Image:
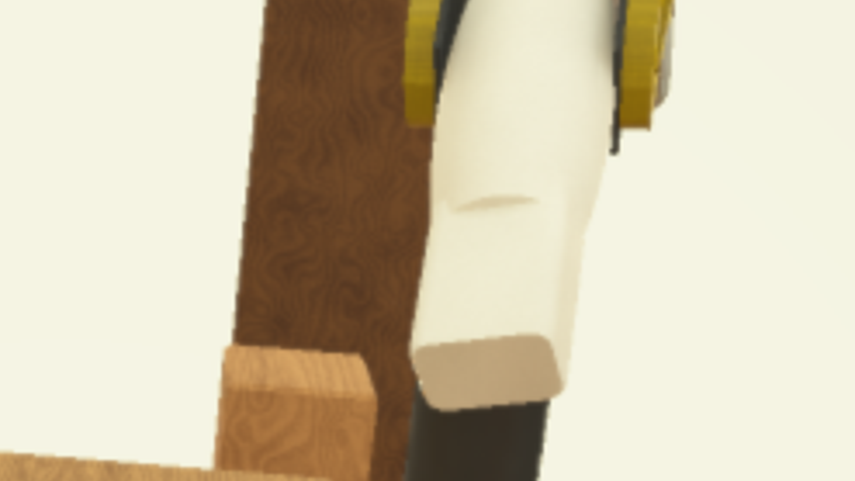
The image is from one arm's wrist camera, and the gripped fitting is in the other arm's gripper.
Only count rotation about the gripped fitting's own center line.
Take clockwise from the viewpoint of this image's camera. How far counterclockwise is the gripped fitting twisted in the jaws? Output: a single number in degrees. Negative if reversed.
12
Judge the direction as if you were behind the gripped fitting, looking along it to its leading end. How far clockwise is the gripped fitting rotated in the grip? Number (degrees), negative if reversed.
12
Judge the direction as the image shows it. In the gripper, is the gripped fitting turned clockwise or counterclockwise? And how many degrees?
Counterclockwise, 12°
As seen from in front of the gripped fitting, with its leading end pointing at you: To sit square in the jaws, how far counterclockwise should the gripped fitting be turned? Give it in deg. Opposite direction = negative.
-12
